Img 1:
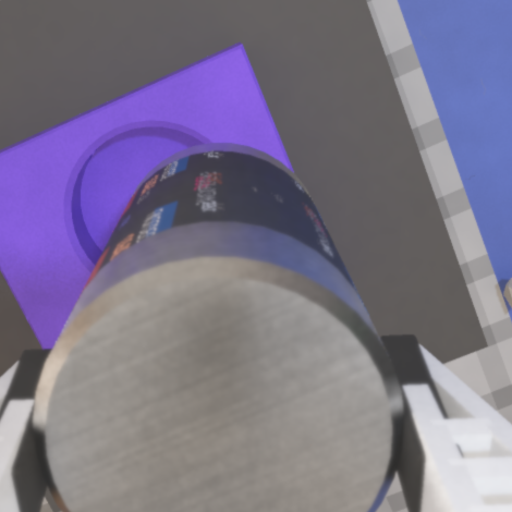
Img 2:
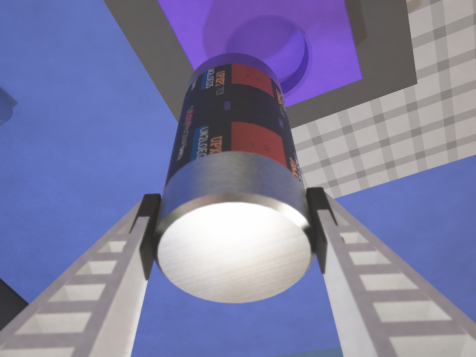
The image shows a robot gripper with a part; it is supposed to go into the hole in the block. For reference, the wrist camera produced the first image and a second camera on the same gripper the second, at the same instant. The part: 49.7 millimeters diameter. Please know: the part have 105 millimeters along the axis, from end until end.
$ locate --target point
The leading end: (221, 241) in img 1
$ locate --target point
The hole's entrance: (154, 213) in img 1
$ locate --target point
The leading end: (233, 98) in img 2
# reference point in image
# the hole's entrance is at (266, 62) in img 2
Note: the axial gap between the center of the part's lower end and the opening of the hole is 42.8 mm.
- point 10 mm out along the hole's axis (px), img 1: (152, 220)
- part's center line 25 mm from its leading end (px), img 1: (220, 269)
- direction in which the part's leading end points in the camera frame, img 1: [0.00, -0.33, 0.94]
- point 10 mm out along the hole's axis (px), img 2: (268, 68)
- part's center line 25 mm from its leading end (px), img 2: (233, 123)
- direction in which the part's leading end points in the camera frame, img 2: [-0.01, -0.62, 0.78]
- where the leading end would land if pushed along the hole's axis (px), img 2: (233, 65)
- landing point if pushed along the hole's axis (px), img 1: (221, 206)
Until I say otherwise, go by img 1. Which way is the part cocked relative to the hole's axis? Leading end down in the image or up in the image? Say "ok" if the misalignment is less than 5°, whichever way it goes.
ok
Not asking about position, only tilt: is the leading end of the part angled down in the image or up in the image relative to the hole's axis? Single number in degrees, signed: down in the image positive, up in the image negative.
-1
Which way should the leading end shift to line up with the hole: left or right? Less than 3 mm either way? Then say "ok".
left
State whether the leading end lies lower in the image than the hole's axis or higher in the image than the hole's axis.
higher
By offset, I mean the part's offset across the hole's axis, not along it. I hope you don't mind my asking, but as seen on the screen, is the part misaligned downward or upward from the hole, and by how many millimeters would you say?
Upward, 2.0 mm
